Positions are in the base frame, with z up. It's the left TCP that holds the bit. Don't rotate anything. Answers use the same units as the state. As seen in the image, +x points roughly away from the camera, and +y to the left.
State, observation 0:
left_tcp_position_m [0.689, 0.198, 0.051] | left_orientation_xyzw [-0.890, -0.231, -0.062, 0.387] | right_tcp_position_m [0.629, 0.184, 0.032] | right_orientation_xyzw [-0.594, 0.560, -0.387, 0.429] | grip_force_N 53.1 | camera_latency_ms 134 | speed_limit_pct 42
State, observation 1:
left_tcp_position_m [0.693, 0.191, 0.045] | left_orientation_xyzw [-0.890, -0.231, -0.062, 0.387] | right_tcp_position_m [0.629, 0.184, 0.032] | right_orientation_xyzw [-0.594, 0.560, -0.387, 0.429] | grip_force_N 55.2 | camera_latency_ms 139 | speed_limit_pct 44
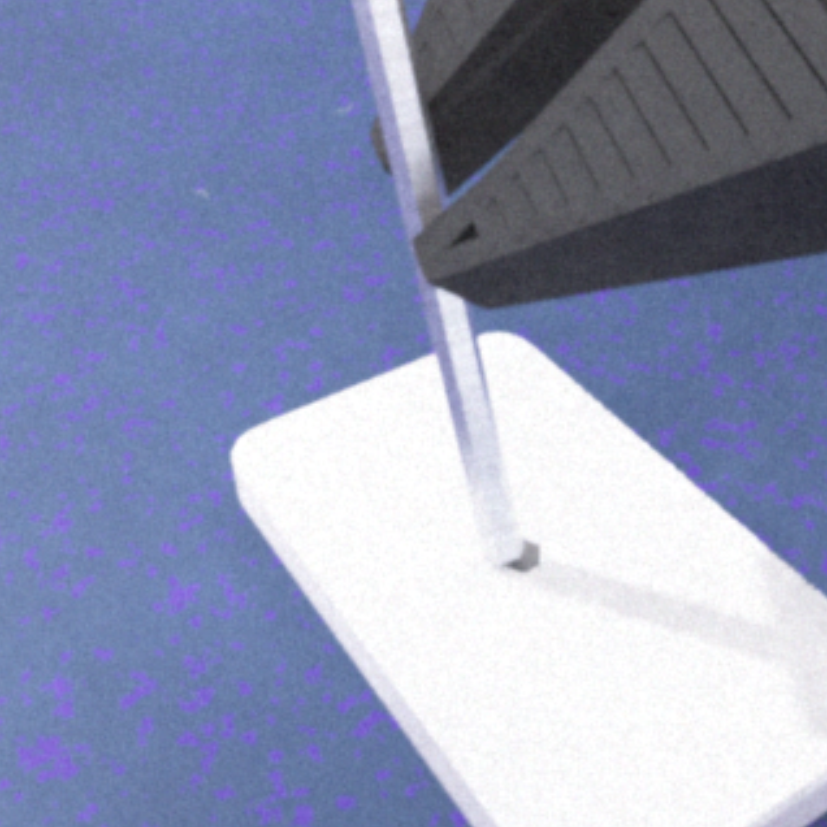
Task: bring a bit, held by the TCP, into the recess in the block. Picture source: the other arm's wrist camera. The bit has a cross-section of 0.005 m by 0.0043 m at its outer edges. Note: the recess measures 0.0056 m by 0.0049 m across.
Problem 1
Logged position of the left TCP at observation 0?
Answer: [0.689, 0.198, 0.051]
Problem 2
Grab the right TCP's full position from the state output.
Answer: [0.629, 0.184, 0.032]
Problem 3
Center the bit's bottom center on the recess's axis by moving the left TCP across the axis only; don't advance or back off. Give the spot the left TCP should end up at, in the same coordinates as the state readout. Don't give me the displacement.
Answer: [0.694, 0.189, 0.045]
